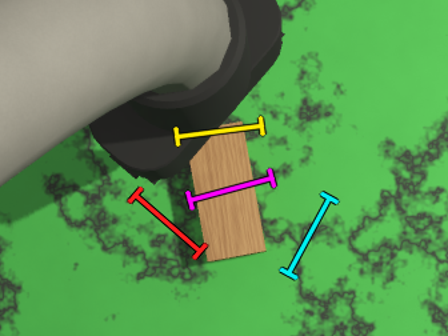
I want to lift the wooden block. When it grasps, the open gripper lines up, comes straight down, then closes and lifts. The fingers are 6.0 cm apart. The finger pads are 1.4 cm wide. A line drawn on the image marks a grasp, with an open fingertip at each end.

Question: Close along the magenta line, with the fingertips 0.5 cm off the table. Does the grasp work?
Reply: Yes
